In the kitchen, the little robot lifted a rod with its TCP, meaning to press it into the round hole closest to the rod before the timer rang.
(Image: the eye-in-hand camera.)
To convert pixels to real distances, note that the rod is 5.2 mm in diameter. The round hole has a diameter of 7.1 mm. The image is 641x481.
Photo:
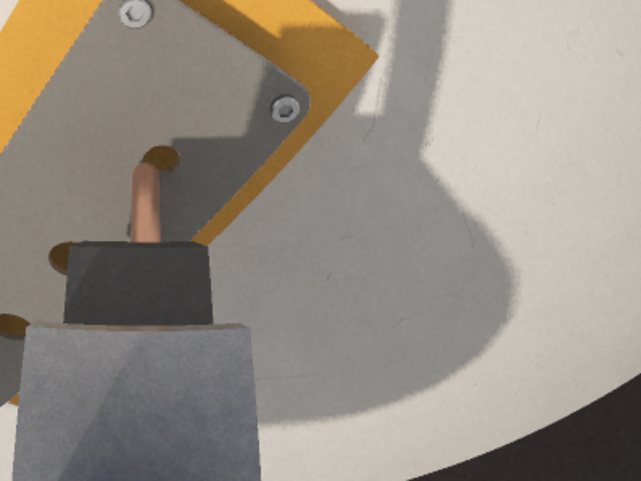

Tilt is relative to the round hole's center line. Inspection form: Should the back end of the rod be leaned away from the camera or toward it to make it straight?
The back end should be leaned 21° toward the camera.
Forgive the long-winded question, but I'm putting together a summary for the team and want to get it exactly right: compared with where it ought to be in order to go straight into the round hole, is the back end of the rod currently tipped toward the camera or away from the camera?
Away
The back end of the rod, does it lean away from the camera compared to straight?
Yes
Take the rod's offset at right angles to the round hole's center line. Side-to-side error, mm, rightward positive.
-3.2 mm
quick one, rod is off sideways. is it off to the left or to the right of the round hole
to the left
